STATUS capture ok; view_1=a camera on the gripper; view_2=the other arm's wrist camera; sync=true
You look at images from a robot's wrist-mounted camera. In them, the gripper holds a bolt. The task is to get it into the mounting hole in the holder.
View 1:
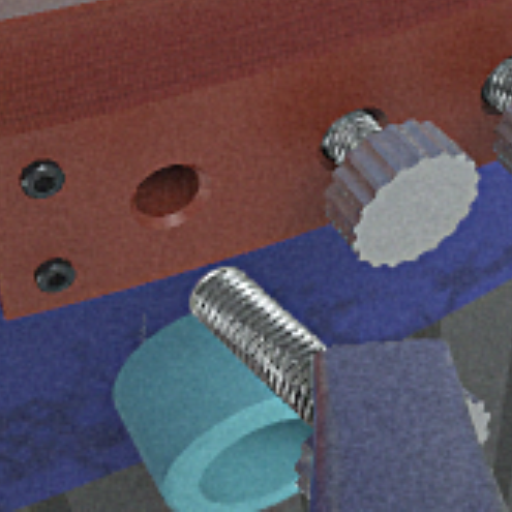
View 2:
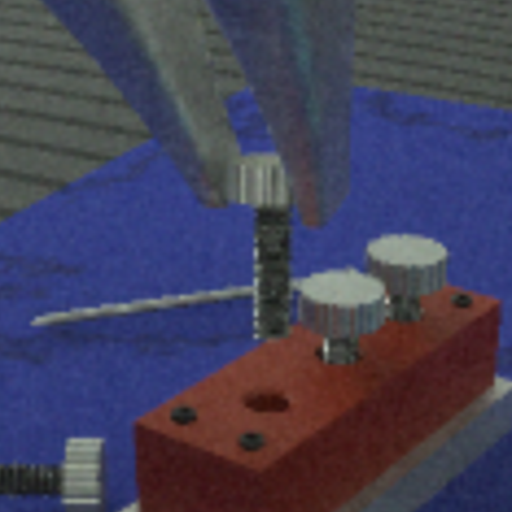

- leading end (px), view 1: (216, 291)
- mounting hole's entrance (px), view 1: (170, 196)
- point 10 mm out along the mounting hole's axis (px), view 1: (213, 264)
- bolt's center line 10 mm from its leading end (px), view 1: (282, 353)
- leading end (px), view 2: (272, 335)
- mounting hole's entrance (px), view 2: (268, 400)
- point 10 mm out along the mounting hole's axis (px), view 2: (268, 343)
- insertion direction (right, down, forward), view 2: [-0.04, 0.86, 0.50]
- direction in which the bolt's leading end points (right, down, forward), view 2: [-0.02, 0.94, 0.33]
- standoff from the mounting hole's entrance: 12.1 mm
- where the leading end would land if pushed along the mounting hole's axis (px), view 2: (272, 404)
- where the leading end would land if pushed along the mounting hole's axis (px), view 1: (164, 207)

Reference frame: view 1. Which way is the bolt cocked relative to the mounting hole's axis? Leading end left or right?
left

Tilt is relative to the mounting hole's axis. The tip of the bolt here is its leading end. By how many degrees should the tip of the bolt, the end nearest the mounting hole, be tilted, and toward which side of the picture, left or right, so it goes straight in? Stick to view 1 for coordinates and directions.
11° to the right

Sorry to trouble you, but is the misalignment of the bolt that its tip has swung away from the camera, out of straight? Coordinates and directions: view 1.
Yes

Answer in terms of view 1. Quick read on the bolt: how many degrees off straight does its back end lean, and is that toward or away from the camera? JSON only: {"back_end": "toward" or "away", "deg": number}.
{"back_end": "toward", "deg": 3}

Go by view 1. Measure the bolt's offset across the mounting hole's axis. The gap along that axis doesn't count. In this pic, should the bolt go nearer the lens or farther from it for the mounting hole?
Nearer
